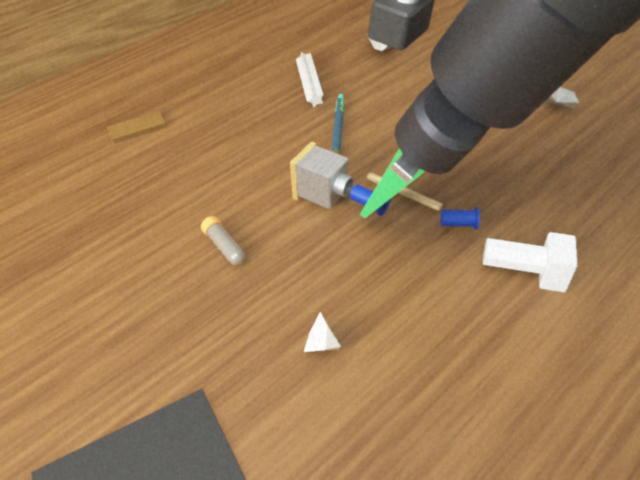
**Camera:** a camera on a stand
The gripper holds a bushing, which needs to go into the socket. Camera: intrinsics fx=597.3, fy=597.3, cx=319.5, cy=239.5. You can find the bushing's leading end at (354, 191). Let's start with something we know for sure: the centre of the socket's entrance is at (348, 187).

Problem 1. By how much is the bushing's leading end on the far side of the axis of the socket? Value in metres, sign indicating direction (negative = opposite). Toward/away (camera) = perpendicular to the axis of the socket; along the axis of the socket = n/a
-0.004

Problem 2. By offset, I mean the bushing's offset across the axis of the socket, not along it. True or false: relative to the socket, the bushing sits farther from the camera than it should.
False

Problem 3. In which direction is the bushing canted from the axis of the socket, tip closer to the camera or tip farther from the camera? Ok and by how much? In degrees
2 deg farther

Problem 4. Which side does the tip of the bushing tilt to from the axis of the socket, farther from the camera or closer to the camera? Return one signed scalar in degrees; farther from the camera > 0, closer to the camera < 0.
2
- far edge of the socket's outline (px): (351, 188)
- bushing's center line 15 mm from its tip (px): (370, 199)
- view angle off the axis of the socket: 68 deg
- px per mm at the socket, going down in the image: 1.2
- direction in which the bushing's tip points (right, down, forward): [-0.81, -0.41, 0.42]
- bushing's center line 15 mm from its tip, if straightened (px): (370, 198)
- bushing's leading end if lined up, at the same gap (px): (357, 190)
